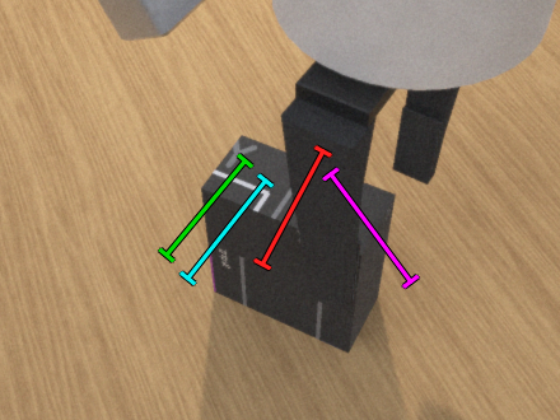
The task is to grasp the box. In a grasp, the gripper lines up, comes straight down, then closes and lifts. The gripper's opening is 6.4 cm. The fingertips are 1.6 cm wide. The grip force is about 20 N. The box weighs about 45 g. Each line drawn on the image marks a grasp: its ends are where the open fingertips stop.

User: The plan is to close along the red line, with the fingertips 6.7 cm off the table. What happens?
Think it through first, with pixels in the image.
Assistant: Open fingertips: (262, 264) and (323, 151)
Way in: clear.
The fingers overlap it by 1.0 cm from their tips.
Width at the pads: 3.4 cm
Once gripped, the pads press on it about 5° from head-on.
Weight: about 45 g
Center of mass: (296, 247), 0.2 cm horizontally from the middle of where it's gripped
The pads can hold that.
Answer: It's held firmly, and lifts cleanly.
